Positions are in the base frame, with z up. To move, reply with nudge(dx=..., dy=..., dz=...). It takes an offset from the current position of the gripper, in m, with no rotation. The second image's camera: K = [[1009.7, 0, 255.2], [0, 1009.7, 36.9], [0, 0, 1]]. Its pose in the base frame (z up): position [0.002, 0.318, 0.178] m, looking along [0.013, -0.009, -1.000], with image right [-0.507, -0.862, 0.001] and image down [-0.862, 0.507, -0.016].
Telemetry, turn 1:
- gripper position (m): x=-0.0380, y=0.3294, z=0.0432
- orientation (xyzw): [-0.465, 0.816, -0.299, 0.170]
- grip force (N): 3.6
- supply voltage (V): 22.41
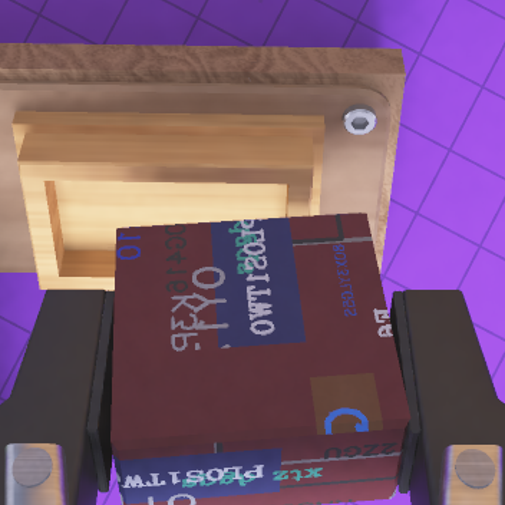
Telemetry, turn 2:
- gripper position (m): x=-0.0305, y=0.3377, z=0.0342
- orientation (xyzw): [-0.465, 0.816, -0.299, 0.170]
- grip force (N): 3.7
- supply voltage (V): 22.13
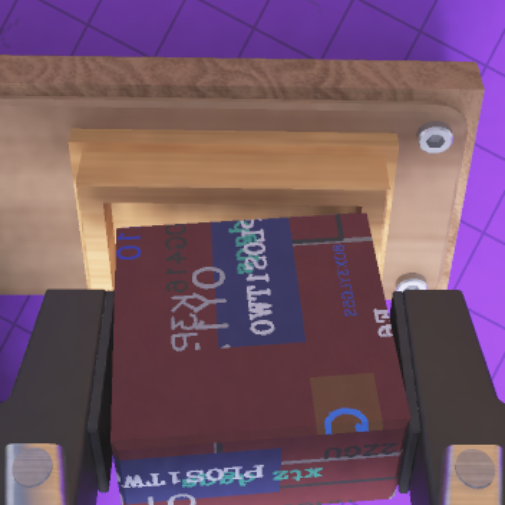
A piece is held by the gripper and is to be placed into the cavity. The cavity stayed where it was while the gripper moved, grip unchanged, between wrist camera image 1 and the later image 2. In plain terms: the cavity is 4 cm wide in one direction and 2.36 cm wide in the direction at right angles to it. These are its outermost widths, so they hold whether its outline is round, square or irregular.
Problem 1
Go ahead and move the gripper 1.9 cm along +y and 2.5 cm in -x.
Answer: nudge(dx=-0.0250, dy=0.0190, dz=0.0000)
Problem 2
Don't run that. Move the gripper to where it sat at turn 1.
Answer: nudge(dx=-0.0075, dy=-0.0083, dz=0.0090)
